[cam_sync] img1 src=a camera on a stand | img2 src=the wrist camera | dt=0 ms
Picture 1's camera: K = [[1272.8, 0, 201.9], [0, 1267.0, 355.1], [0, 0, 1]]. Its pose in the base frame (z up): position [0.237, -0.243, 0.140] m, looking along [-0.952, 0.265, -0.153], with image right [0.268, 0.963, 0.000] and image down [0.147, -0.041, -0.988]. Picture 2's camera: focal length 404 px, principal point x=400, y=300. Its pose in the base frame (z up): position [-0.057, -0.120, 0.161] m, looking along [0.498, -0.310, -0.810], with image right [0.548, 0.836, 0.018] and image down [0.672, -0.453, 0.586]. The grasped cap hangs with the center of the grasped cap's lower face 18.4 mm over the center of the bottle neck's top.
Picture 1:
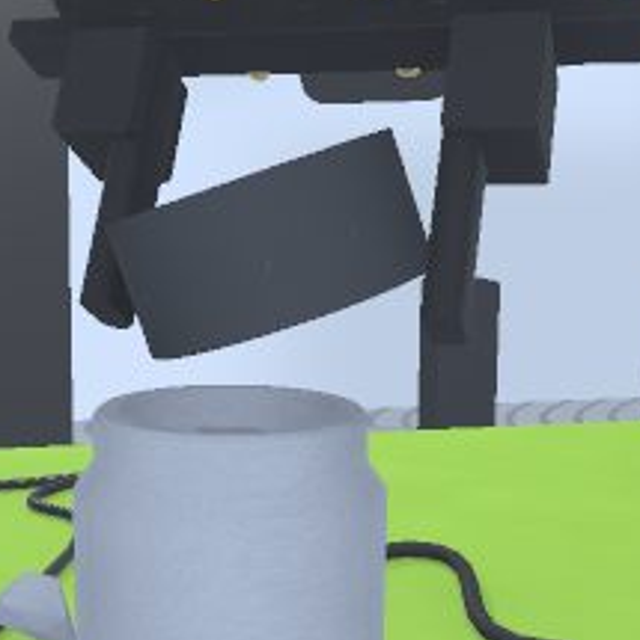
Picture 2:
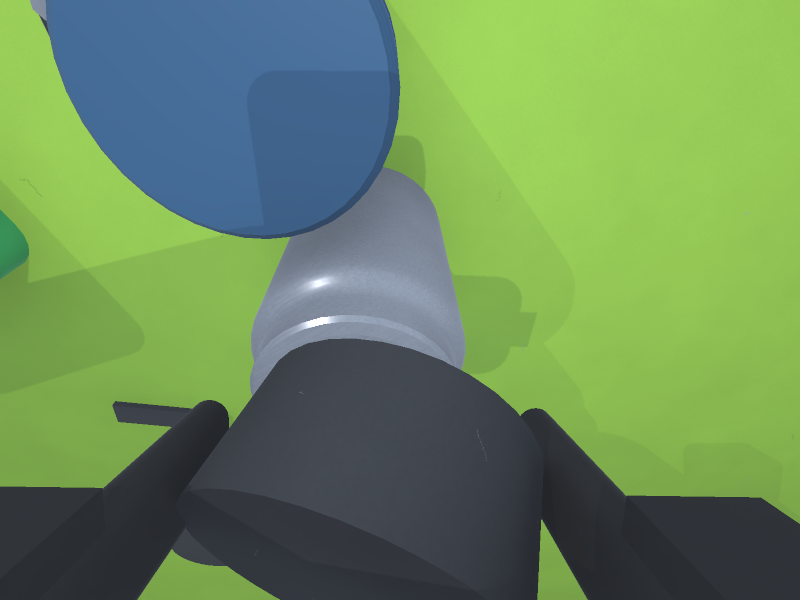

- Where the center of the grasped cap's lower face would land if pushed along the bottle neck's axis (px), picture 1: x=291, y=402
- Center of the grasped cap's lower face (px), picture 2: x=395, y=441
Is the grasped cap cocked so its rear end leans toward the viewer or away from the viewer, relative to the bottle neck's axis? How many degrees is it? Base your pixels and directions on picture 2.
Away, 5.1 degrees
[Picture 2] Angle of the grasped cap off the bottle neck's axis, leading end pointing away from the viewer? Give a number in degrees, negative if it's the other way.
-5.1
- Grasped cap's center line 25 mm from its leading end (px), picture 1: x=251, y=188
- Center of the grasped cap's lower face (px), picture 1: x=292, y=310
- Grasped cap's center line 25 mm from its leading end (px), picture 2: x=346, y=575
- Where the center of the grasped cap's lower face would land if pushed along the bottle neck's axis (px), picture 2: x=394, y=375
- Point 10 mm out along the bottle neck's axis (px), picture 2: x=352, y=432
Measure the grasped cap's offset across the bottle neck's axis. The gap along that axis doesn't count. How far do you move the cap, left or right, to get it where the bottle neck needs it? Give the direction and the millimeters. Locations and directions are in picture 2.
9 mm left
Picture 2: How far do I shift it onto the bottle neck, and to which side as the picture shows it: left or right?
9 mm to the left
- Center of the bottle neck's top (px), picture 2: x=355, y=399
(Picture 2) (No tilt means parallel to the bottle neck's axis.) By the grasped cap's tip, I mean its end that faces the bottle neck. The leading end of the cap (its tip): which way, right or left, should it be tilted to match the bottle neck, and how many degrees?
Left, 18.4°
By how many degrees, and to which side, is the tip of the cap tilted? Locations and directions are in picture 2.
18.4° to the right
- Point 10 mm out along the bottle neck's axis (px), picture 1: x=230, y=356
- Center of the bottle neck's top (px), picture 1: x=230, y=407
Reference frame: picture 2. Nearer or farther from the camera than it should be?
nearer
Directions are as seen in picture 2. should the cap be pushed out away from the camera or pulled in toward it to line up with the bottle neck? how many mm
pushed out away from the camera, 9 mm
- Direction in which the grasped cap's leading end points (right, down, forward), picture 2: [0.30, -0.61, 0.73]
